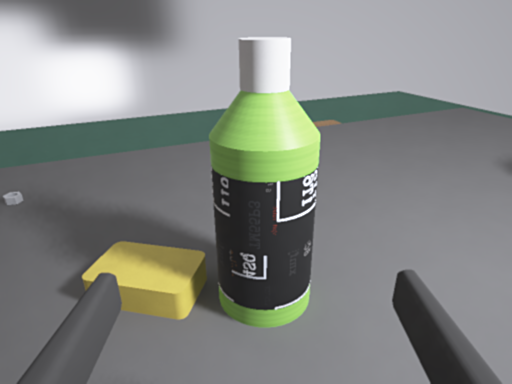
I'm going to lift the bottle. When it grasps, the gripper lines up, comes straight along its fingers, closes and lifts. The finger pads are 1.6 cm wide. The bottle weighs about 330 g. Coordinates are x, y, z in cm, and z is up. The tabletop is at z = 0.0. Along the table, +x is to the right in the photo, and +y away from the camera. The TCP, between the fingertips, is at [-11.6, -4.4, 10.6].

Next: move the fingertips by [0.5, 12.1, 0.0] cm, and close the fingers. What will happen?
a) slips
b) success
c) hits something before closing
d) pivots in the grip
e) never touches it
b

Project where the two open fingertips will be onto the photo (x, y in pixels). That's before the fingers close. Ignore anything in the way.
[193, 159] and [335, 157]

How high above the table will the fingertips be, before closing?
10.6 cm

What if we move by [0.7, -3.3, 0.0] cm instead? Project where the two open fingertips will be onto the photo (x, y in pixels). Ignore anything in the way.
[101, 381] and [470, 377]

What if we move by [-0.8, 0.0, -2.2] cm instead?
[107, 341] and [361, 338]

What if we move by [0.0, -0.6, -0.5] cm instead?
[115, 317] and [398, 314]

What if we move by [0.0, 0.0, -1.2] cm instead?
[125, 317] and [389, 314]

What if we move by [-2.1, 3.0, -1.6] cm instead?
[98, 272] and [311, 270]

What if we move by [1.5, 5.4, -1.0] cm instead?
[193, 229] and [382, 227]

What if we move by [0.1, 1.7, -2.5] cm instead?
[146, 311] and [371, 309]
